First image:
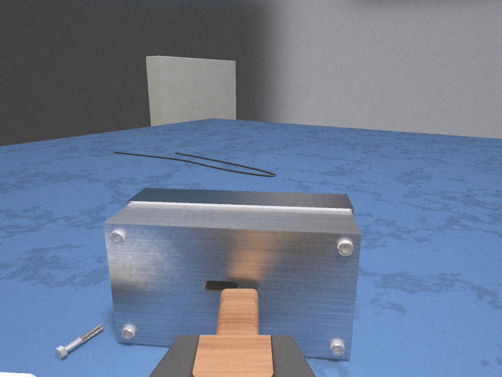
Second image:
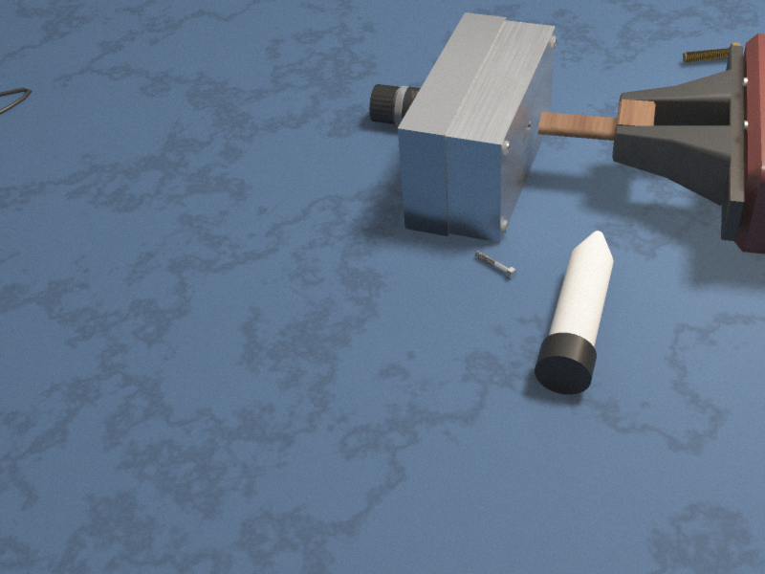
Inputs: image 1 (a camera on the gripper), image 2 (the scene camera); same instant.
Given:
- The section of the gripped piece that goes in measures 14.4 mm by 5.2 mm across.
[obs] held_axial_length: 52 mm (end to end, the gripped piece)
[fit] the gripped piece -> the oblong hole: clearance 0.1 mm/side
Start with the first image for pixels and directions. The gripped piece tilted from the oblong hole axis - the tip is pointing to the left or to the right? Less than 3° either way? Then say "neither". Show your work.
Tip at [239, 294]
30 mm back along its center line: [236, 348]
If it were straight, that would be at [226, 348]
The difference has a component of 10.0 px to the right
At about 3.23 px/mm, that's 10.0 / 3.23 = 3.1 mm
Its back end leans asin(3.1 / 30) = 6° that way, so its tip points to the left
Answer: Left

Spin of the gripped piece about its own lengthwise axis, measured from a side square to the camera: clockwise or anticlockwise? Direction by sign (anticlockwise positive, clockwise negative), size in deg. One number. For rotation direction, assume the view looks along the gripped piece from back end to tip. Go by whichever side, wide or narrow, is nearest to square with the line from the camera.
3

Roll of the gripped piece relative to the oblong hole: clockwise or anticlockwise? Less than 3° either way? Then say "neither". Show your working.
Across its tip, its midline runs from [221, 294] to [257, 294]
Matched to the oblong hole, that would run from [221, 294] to [257, 294]
So it's rolled about 0°
Answer: neither
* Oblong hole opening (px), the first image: [221, 287]
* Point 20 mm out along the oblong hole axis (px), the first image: [210, 317]
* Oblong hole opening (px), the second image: [527, 131]
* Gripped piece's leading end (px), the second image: [540, 123]
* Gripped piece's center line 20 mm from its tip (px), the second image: [582, 126]
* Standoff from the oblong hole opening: 4.3 mm
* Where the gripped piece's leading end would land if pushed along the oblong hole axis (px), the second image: [531, 121]
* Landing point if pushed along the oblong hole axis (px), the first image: [240, 288]

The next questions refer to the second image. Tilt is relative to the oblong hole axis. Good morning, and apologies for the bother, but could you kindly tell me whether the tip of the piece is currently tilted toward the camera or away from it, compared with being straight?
Toward

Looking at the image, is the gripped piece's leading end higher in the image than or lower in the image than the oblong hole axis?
Higher
